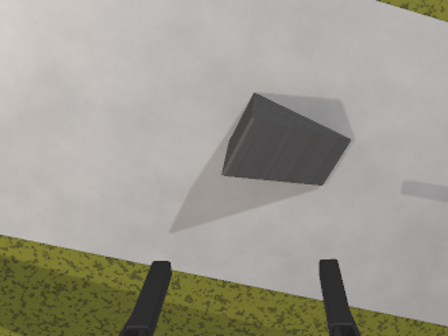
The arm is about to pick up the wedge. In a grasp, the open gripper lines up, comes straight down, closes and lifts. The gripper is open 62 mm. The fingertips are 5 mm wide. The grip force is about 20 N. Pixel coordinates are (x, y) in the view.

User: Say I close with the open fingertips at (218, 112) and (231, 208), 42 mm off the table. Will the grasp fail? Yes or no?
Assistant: Yes
